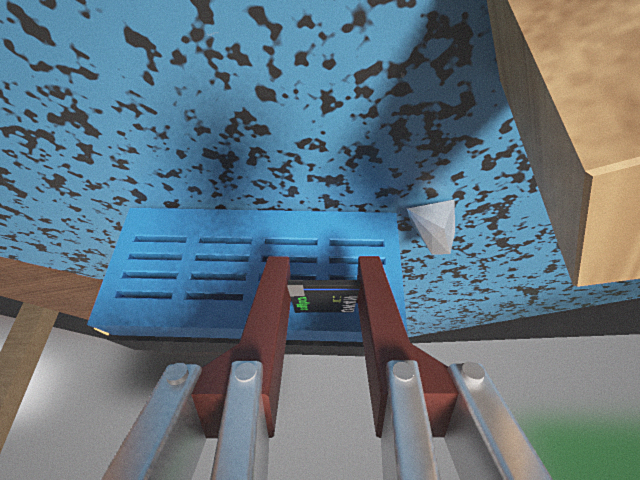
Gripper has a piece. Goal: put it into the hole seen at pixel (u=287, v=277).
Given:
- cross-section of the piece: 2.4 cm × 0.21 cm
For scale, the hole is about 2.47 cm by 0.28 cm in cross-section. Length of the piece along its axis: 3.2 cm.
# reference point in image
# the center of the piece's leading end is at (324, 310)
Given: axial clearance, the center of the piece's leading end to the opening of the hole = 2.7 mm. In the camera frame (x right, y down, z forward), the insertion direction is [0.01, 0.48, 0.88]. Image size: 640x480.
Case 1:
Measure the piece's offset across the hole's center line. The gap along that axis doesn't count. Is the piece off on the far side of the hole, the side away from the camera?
No
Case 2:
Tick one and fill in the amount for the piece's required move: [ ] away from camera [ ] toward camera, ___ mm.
Away from camera, 17.9 mm
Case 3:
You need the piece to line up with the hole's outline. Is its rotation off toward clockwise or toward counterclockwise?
It's off toward counterclockwise.
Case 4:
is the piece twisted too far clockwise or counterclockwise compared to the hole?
counterclockwise
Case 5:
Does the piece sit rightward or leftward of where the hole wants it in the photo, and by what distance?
Rightward, 13.2 mm
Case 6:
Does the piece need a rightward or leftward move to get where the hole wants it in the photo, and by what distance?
Leftward, 13.2 mm
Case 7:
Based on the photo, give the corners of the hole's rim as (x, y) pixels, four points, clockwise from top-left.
(260, 274), (315, 275), (315, 281), (259, 280)
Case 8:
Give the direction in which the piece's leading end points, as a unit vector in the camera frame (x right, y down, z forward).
[0.01, 0.48, 0.88]
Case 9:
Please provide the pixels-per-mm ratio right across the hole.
2.3
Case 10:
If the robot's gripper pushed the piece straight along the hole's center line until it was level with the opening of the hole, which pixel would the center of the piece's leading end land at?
(324, 312)
